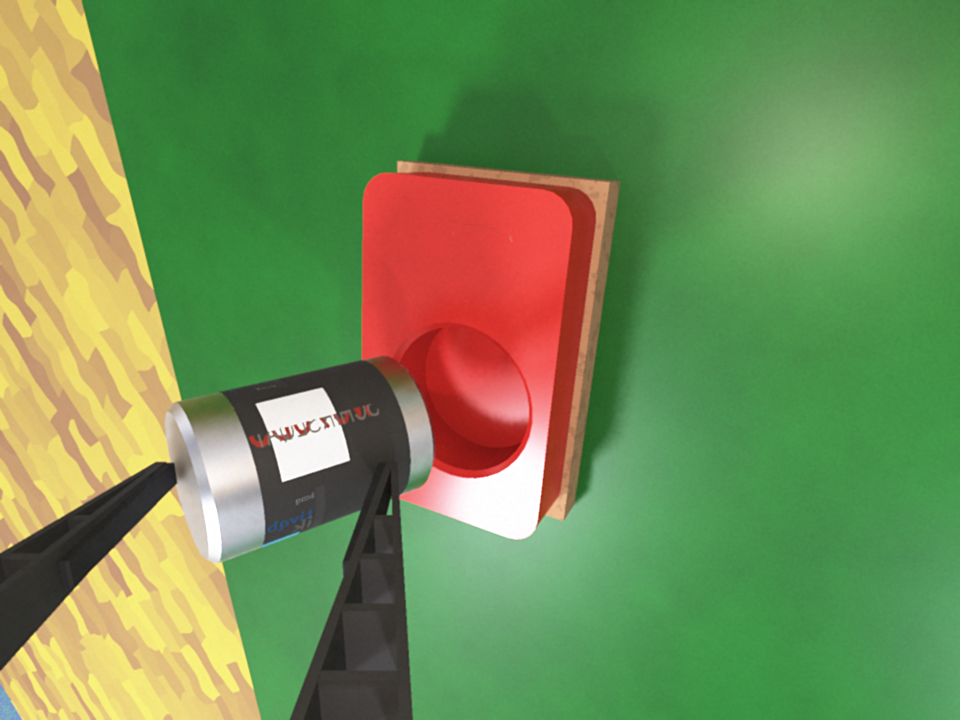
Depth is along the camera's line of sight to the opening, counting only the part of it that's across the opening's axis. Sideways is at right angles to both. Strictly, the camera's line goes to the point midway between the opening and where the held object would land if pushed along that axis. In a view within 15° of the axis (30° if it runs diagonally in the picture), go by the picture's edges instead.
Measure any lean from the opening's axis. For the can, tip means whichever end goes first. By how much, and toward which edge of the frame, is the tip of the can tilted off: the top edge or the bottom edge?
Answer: 15° toward the bottom edge

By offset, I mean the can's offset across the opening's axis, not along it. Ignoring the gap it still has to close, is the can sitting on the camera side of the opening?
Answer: No

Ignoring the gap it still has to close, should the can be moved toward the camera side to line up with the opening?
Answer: Yes

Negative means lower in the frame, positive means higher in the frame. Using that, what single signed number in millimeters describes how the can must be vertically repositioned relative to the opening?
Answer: -5 mm

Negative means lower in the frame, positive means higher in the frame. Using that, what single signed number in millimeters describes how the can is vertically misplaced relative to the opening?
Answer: +5 mm

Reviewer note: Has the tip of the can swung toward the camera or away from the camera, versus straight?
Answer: The tip has swung 22° toward the camera.

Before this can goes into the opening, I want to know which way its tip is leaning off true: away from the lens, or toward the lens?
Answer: Toward the lens
